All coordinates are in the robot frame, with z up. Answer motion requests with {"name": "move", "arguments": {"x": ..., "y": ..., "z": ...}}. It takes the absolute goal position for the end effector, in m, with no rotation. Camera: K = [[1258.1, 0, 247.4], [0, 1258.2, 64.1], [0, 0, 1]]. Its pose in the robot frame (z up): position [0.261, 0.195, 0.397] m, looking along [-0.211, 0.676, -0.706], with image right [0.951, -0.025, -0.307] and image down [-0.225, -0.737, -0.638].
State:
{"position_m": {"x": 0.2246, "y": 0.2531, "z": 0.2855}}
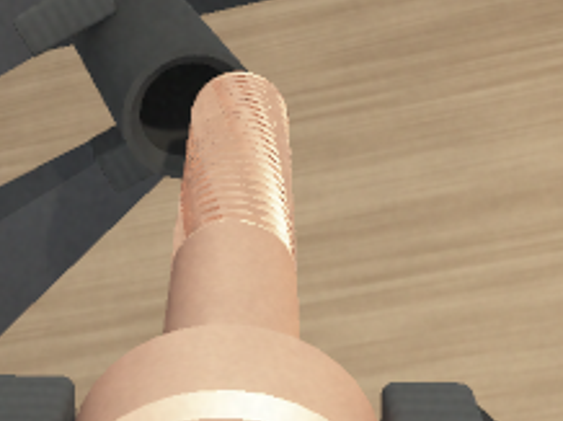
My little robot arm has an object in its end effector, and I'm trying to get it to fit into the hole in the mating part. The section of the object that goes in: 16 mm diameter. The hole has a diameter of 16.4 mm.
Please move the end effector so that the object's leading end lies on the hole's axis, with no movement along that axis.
{"name": "move", "arguments": {"x": 0.2181, "y": 0.2514, "z": 0.2887}}
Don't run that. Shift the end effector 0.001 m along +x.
{"name": "move", "arguments": {"x": 0.2256, "y": 0.2531, "z": 0.2855}}
